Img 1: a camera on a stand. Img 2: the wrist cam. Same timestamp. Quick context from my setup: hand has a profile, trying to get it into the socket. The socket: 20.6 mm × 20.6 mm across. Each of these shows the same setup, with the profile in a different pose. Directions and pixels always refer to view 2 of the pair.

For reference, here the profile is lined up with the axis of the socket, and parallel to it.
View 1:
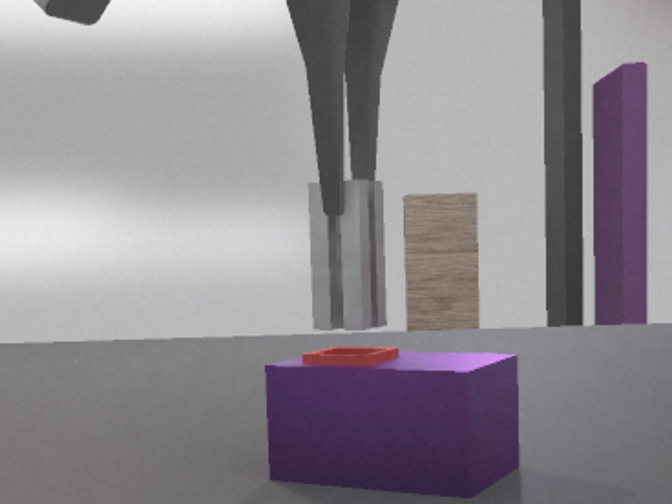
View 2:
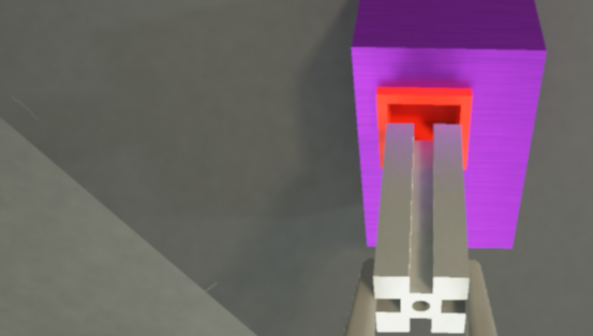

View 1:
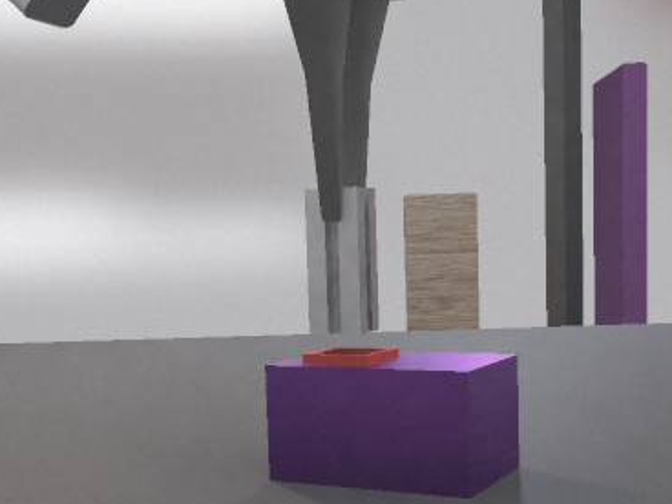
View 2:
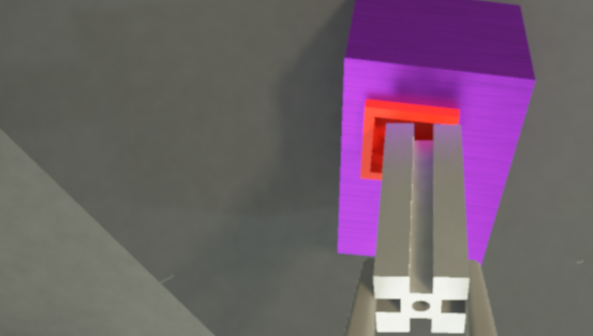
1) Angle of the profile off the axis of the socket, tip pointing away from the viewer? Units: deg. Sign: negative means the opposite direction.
0

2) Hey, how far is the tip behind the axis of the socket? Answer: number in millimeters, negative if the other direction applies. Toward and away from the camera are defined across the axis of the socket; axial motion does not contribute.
-4

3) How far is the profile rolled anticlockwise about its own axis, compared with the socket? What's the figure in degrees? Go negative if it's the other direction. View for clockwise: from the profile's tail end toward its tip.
+6
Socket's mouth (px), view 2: (407, 149)

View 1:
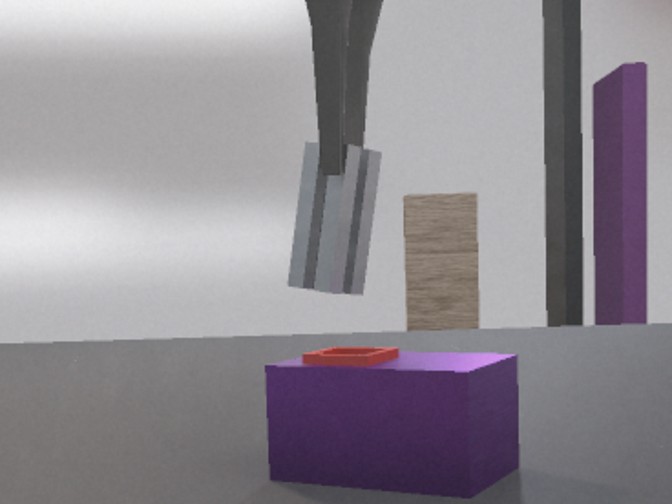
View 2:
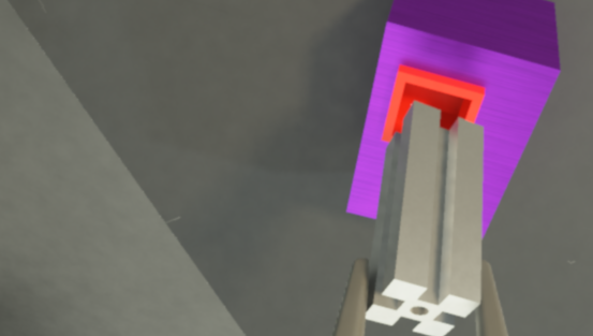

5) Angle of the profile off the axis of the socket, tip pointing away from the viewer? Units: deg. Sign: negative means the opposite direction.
-9

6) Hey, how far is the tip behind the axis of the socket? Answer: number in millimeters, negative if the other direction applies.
-10

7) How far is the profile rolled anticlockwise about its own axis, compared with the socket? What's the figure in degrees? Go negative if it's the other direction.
-11
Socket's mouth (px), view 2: (430, 118)
